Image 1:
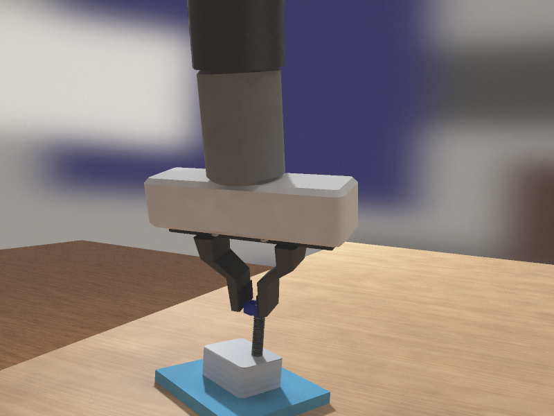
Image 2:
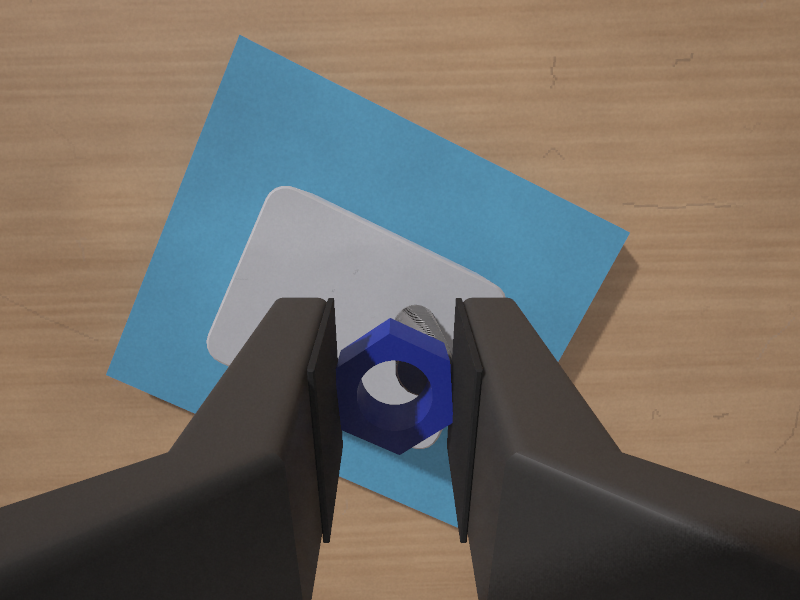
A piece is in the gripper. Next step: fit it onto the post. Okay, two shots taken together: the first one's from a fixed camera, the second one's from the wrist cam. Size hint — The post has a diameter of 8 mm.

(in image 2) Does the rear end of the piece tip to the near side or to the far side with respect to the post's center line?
Far side
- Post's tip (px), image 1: (259, 316)
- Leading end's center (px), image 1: (254, 312)
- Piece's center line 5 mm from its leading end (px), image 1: (254, 305)
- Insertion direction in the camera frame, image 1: [-0.07, 1.00, 0.05]
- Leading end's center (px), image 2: (394, 373)
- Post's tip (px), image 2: (425, 369)
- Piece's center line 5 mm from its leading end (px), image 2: (394, 389)
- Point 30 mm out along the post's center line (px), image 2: (456, 504)
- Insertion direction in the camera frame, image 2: [-0.01, -0.17, 0.98]
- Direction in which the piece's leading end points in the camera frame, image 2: [0.00, -0.24, 0.97]
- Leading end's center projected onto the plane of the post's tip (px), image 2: (394, 369)
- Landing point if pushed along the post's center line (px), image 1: (254, 315)

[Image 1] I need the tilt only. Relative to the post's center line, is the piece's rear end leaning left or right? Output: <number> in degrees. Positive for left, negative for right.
2

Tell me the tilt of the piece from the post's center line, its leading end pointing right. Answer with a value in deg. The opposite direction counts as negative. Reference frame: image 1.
2

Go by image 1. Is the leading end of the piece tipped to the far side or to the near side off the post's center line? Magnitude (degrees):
Far side, 3 deg

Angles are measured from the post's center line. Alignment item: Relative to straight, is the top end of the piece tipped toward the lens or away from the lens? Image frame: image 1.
The top end is tipped 3° toward the lens.
